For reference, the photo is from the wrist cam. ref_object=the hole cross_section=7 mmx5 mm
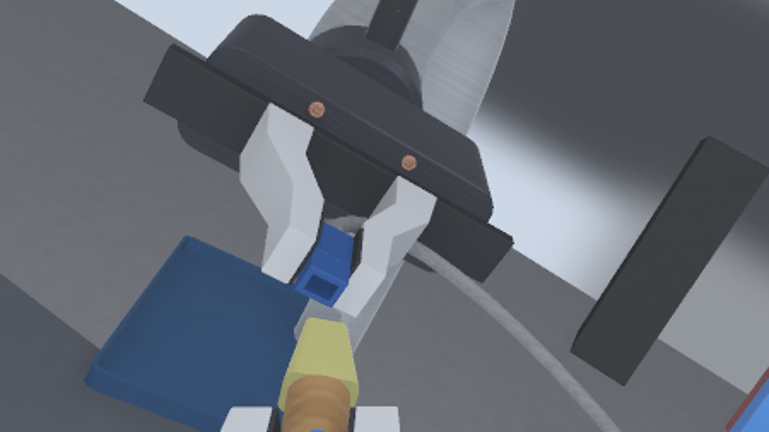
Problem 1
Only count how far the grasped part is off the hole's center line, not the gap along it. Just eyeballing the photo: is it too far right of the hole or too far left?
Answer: It's too far right.

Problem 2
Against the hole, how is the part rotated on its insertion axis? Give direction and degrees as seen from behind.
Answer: Anticlockwise 17°

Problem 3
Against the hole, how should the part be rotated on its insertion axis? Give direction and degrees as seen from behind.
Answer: Clockwise 17°

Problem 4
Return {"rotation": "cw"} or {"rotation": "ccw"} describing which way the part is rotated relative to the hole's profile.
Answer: {"rotation": "ccw"}

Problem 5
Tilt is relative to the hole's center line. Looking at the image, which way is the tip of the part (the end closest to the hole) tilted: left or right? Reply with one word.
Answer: left
